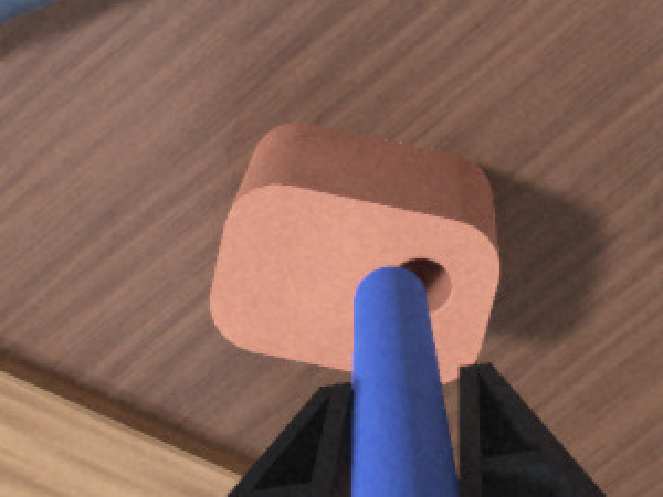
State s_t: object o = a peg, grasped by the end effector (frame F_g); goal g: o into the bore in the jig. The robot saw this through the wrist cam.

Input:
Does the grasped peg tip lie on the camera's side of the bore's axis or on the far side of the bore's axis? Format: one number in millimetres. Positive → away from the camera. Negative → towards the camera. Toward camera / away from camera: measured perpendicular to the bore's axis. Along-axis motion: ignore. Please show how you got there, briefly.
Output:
Tip at (390, 302), bore at (421, 287)
Gap along the axis ≈ 32.8 mm
Pushed straight in, it lands at (400, 179)
Its miss has a component of 107.1 px towards the camera
Scale that way ≈ 7.19 px/mm
Offset = 107.1 / 7.19 = 14.9 mm
Answer: -14.9
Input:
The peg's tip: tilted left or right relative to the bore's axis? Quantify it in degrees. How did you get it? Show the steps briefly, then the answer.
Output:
Tip at (390, 302)
30 mm back along its center line: (400, 432)
If it were straight, that would be at (375, 485)
The difference has a component of 22.7 px right
At about 12.89 px/mm, that's 22.7 / 12.89 = 1.8 mm
Its back end leans asin(1.8 / 30) = 3° that way, so its tip points left
Answer: Left, 3 degrees
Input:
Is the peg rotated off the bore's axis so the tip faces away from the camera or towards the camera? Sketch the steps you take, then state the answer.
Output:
Tip at (390, 302)
30 mm back along its center line: (400, 432)
If it were straight, that would be at (375, 485)
The difference has a component of 51.7 px towards the camera
At about 11.42 px/mm, that's 51.7 / 11.42 = 4.5 mm
Its back end leans asin(4.5 / 30) = 9° that way, so its tip points away from the camera
Answer: Away
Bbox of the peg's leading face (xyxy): [353, 266, 426, 337]
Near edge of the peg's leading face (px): (392, 266)
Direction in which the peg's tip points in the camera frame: [-0.09, -0.08, 0.99]
